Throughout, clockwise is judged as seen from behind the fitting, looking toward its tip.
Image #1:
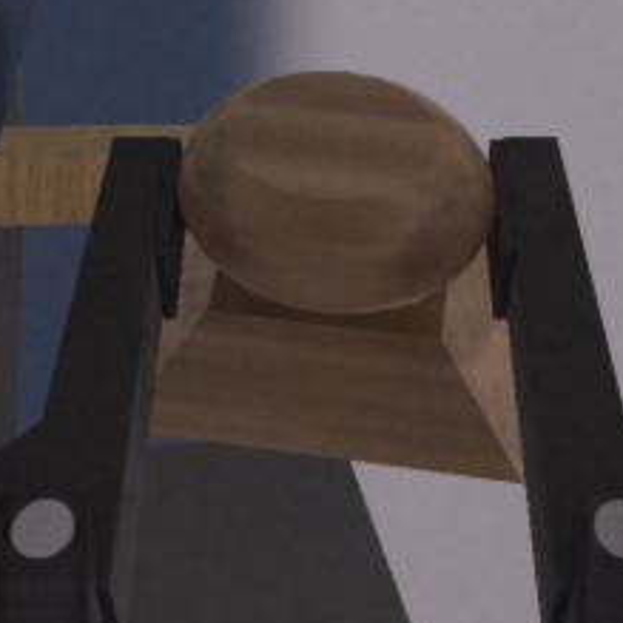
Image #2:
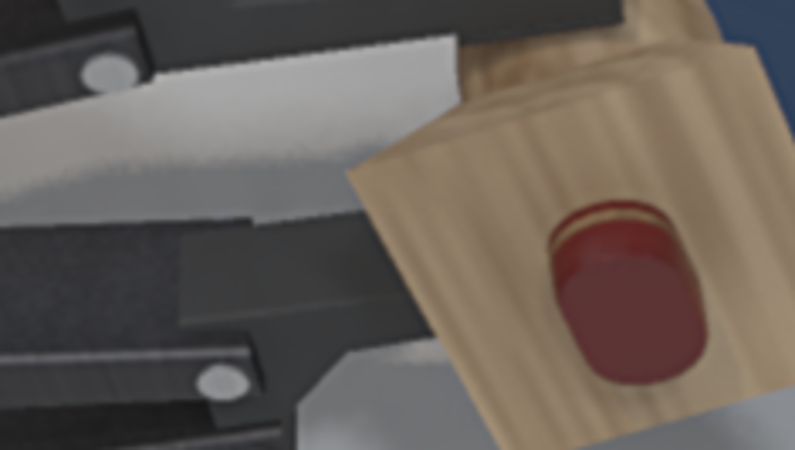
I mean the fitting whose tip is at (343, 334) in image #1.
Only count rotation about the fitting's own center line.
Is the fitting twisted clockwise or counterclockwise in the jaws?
clockwise
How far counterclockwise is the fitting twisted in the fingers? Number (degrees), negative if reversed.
-9
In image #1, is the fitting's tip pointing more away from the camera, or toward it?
away
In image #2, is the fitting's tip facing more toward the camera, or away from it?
toward
